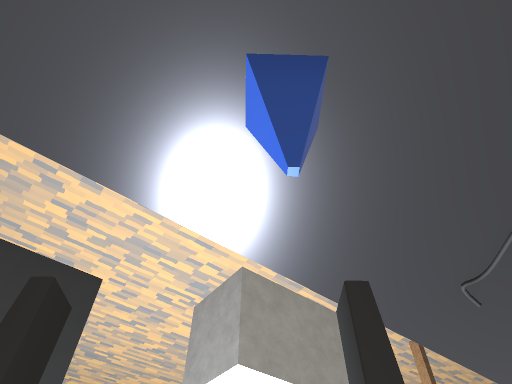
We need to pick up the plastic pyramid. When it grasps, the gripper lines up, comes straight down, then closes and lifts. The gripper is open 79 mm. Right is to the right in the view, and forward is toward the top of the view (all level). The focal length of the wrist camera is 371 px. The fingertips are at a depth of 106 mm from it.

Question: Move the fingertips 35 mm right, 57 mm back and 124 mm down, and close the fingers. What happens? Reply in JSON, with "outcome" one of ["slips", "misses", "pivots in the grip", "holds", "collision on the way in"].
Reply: {"outcome": "misses"}

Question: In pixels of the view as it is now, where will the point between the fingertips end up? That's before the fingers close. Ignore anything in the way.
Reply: (288, 181)
